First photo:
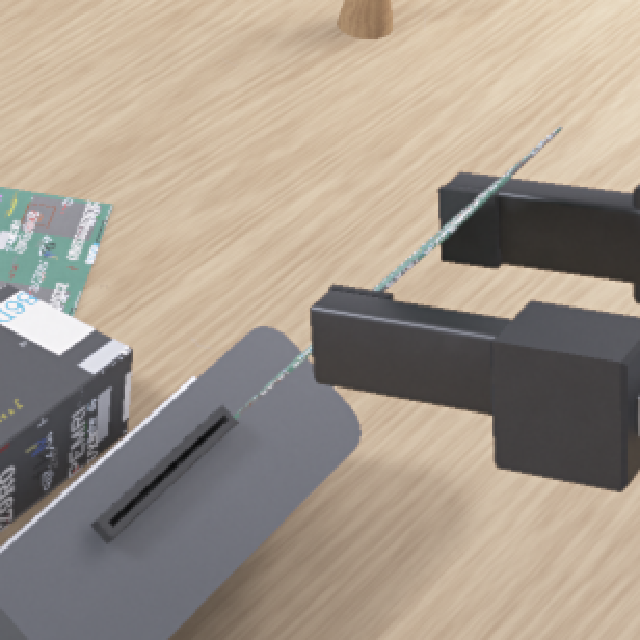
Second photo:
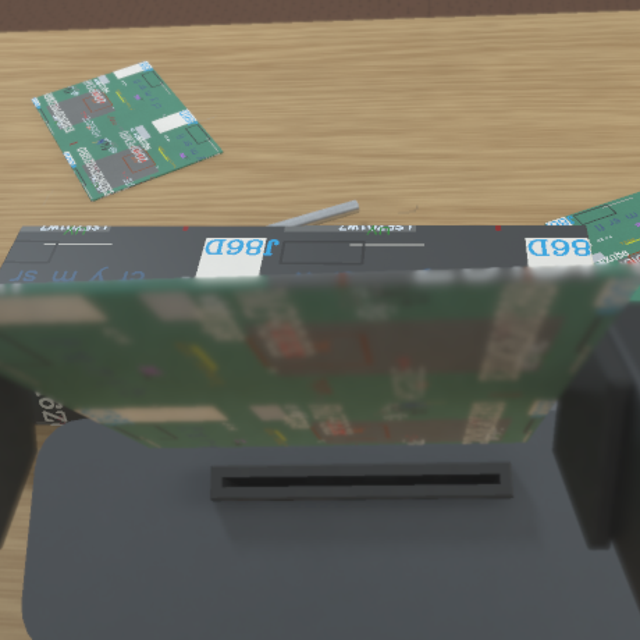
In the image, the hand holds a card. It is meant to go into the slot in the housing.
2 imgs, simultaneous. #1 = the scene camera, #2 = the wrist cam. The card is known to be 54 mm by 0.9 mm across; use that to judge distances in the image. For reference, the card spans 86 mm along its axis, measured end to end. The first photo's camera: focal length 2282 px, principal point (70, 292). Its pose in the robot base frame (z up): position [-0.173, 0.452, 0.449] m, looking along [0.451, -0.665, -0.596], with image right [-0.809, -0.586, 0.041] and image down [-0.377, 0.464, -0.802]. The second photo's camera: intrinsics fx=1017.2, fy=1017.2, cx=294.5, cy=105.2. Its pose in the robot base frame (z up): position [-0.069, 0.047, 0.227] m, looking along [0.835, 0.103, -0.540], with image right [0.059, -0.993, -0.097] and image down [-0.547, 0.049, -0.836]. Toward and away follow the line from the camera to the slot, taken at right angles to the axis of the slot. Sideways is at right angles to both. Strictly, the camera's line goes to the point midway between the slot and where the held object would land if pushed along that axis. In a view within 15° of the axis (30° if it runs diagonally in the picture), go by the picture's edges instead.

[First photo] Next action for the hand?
It's lined up and straight, so guide it straight in.
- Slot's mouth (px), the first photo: (170, 469)
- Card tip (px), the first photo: (293, 362)
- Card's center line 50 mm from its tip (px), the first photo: (411, 261)
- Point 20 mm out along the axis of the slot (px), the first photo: (209, 436)
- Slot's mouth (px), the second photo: (359, 480)
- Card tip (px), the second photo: (335, 442)
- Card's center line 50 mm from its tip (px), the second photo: (294, 379)
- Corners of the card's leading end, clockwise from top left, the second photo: (160, 441), (515, 436), (516, 442), (160, 448)
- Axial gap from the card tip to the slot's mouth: 60.9 mm
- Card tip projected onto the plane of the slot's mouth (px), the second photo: (359, 478)
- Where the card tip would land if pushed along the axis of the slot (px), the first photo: (169, 467)
